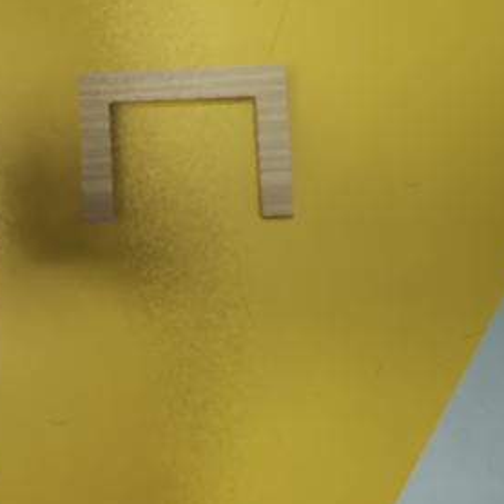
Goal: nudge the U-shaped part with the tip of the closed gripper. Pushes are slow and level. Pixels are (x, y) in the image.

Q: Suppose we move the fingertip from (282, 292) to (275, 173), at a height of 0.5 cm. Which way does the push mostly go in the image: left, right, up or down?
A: up

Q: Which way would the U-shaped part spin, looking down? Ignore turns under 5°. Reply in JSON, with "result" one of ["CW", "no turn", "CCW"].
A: {"result": "CCW"}
